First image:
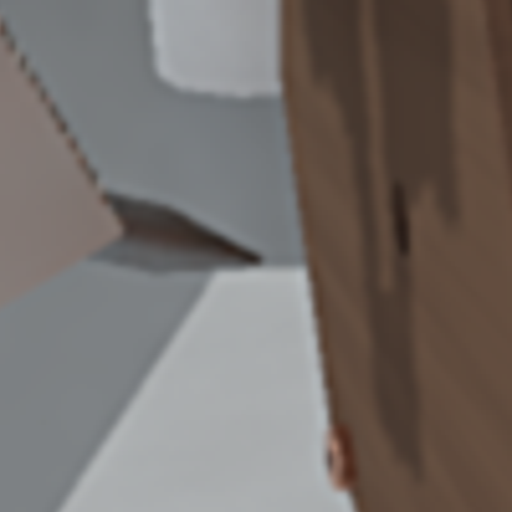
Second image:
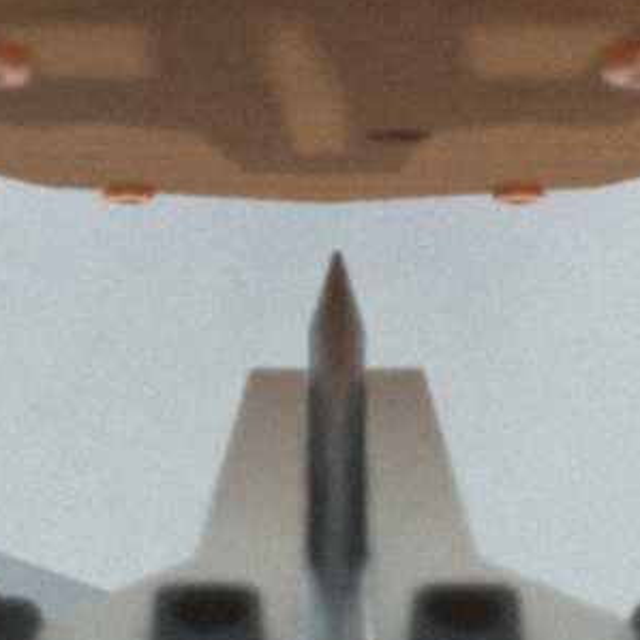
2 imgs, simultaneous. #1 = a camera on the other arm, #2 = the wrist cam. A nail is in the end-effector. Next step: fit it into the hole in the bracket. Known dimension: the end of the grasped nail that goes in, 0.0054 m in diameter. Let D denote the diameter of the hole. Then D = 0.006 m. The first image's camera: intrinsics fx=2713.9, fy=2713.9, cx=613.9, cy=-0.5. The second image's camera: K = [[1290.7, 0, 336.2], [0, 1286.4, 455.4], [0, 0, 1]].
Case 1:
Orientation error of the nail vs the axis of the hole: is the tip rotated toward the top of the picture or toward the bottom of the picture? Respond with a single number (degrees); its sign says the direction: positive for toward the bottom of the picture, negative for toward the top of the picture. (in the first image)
19.9

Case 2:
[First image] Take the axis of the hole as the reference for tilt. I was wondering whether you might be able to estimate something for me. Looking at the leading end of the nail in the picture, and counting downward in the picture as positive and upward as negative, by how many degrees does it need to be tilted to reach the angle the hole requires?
-19.9°

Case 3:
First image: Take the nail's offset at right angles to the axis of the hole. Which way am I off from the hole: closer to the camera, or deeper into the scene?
Deeper into the scene.

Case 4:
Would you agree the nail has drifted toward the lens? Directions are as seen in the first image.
No

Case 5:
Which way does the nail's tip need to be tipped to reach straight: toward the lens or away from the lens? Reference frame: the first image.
Toward the lens, by 6.1°.

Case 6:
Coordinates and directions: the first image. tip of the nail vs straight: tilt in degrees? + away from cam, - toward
+6.1°
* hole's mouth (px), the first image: (400, 218)
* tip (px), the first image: (260, 262)
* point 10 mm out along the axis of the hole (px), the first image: (273, 235)
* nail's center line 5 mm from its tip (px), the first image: (199, 248)
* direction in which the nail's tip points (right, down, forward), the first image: [0.91, 0.25, 0.33]
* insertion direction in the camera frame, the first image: [0.95, -0.11, 0.28]
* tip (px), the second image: (337, 252)
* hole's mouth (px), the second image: (397, 136)
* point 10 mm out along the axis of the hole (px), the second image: (397, 245)
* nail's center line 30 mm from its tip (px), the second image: (336, 560)
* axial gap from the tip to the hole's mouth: 10.3 mm
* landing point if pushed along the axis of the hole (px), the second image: (337, 143)
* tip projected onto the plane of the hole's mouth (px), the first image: (388, 244)

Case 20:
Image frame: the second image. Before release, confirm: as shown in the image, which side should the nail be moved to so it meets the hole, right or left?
Right
